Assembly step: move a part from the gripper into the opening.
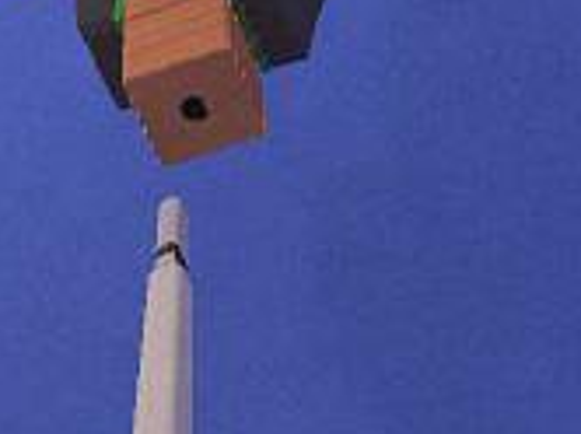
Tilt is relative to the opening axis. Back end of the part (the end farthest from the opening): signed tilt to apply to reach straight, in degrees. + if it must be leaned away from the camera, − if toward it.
5°

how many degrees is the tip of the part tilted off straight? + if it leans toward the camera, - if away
-5°

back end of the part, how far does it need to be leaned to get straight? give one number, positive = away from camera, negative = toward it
+5°

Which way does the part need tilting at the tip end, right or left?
Left

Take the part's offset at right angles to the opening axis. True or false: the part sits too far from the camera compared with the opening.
False

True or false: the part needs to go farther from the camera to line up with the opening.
True

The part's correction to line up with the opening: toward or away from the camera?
Away

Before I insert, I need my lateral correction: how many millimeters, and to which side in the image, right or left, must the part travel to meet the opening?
3.4 mm, right

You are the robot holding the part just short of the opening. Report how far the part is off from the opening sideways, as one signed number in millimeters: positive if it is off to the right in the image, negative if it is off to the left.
-3.4 mm

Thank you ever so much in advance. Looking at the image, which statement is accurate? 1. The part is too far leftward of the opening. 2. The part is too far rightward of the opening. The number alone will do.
1
